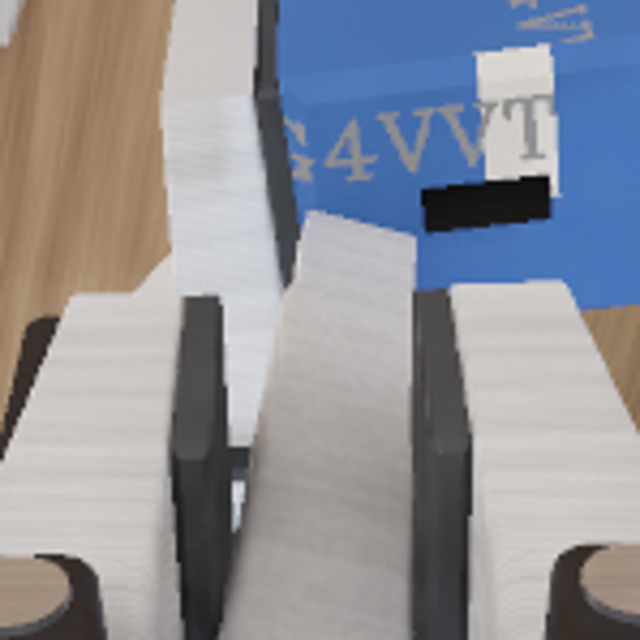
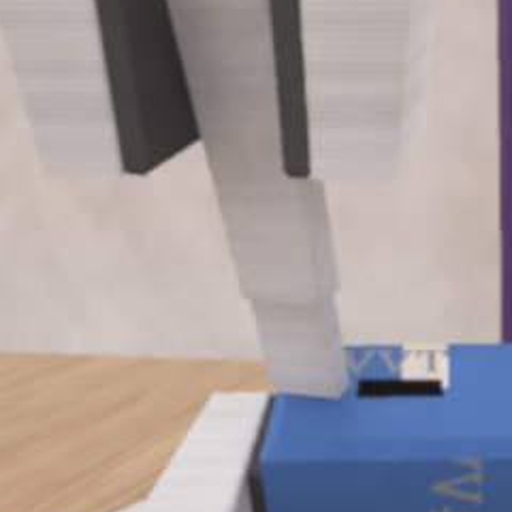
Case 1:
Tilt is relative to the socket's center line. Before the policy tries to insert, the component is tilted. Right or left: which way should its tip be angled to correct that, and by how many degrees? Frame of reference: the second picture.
Left, 5 degrees
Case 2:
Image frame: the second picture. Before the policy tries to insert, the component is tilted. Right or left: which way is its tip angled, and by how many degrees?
Right, 5 degrees
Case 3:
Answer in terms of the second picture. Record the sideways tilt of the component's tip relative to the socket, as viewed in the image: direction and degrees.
Right, 5°
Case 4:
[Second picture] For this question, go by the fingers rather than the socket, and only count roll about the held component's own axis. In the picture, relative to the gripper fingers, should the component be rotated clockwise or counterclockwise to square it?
It should be rotated counterclockwise.
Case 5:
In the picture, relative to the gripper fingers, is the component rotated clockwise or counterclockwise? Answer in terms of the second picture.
It's rotated clockwise.
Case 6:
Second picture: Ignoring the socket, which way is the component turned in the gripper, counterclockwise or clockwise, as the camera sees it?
It's turned clockwise in the gripper.
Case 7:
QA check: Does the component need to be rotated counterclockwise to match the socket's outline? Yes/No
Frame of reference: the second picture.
Yes
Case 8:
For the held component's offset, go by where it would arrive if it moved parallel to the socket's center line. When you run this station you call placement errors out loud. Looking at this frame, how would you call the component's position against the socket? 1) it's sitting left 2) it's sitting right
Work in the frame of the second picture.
1
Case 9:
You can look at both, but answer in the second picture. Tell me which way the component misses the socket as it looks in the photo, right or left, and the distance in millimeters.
Left, 9 millimeters
